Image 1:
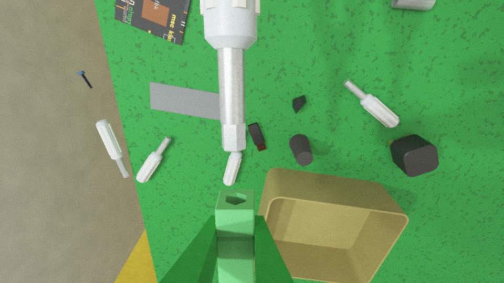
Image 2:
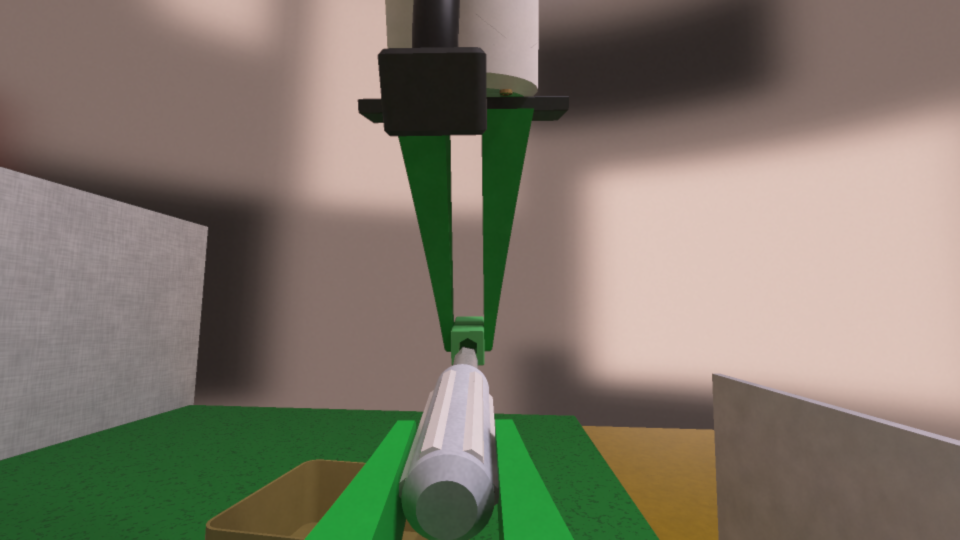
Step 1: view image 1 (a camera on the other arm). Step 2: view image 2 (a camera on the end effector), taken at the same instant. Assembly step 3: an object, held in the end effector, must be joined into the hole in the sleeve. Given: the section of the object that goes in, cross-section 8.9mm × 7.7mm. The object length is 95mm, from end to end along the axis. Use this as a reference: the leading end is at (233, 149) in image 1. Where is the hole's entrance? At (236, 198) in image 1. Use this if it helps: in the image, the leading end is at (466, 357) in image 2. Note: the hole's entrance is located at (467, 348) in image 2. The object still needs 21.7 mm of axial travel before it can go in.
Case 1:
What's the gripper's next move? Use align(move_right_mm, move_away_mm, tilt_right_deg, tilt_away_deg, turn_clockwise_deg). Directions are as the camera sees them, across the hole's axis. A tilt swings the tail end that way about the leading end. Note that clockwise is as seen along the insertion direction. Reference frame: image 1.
align(0.4, 1.8, 0, 0, 17)
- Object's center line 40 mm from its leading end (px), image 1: (230, 29)
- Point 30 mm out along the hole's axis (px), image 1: (234, 126)
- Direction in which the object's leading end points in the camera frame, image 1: [0.00, 0.96, 0.29]
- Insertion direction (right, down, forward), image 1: [0.00, 0.96, 0.29]
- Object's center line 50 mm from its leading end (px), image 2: (460, 407)
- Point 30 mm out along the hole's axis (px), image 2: (465, 368)
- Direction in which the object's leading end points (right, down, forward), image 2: [0.00, -0.07, 1.00]
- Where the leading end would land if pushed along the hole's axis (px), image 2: (468, 344)
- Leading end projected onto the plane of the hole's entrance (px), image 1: (235, 201)
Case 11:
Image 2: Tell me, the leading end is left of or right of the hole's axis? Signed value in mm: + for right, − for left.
0
